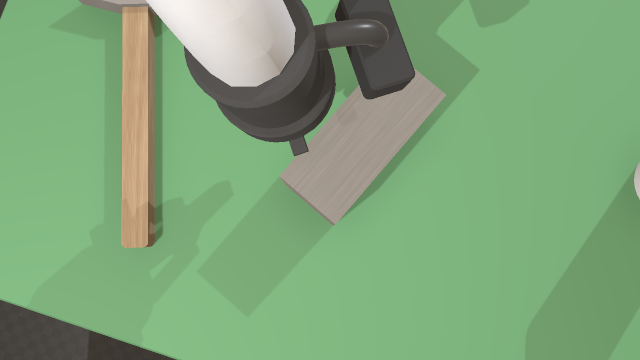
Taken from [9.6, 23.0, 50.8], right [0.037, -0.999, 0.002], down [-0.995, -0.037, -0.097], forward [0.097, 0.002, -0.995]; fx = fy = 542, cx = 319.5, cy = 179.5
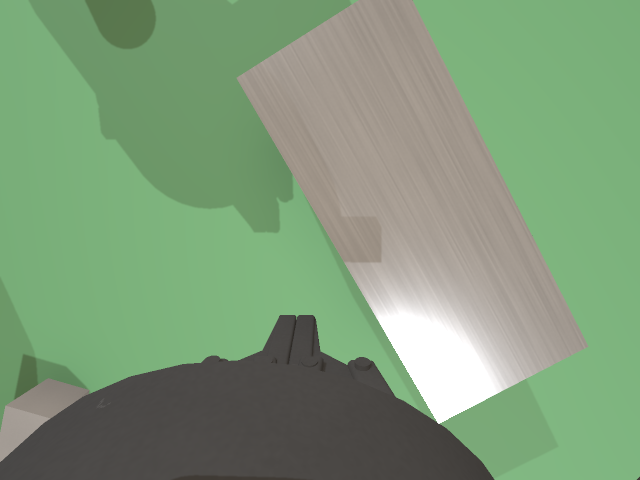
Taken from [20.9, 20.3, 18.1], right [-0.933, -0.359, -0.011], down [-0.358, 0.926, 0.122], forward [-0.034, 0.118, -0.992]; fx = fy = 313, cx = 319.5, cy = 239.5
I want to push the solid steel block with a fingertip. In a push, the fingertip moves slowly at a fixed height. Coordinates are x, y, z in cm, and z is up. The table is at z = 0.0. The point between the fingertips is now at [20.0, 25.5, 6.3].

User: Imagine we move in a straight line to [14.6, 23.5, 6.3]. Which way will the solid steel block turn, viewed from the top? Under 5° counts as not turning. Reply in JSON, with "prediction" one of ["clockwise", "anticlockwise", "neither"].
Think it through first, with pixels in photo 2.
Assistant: The push goes from [297, 334] to [444, 335].
In photo 2, it goes mostly right.
The center of mass is at [395, 213]. Projected to the push's height, it's at [410, 216].
The push's line passes below the center of mass.
Pushing right, below the center of mass, turns it counterclockwise.
Answer: {"prediction": "anticlockwise"}

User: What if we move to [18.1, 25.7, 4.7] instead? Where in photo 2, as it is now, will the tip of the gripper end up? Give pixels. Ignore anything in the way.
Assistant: [338, 339]

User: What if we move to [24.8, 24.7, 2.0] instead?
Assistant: [223, 253]

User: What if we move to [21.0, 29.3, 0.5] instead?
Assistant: [267, 344]

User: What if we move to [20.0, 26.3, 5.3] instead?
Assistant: [292, 341]

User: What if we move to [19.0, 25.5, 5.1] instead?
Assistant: [319, 330]

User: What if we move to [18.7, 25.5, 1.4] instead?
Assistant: [325, 304]

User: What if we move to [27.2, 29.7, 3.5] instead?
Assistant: [135, 335]

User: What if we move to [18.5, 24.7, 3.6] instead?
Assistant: [337, 306]
